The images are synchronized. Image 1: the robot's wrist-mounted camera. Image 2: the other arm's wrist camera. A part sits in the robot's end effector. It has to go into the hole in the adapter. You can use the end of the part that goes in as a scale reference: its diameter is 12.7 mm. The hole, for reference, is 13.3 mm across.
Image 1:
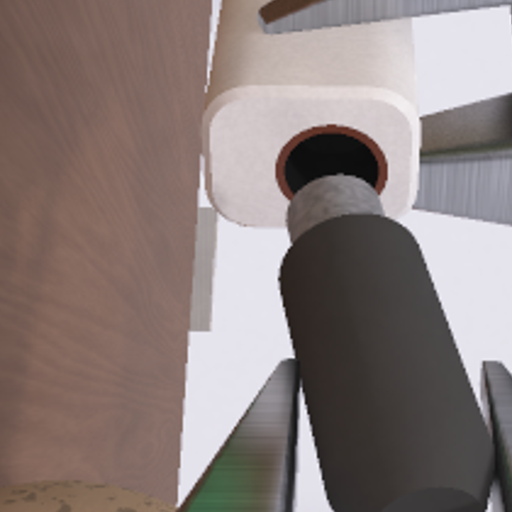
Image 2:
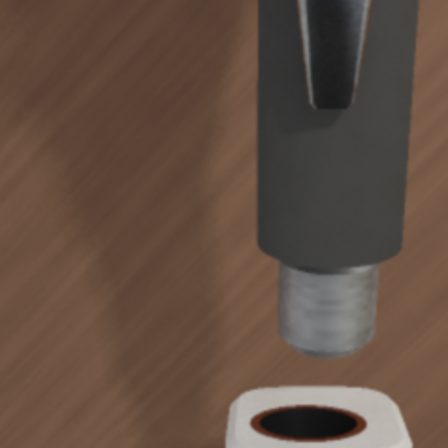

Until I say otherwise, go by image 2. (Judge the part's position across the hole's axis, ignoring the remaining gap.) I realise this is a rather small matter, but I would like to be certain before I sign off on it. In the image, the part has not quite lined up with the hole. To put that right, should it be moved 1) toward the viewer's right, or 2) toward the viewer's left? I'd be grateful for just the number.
2
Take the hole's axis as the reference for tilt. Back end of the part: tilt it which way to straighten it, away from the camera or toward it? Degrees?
Away from the camera, 10.5°
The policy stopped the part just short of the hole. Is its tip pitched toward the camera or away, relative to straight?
Its tip is pitched away from the camera.
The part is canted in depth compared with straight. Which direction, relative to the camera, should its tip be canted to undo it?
Toward the camera
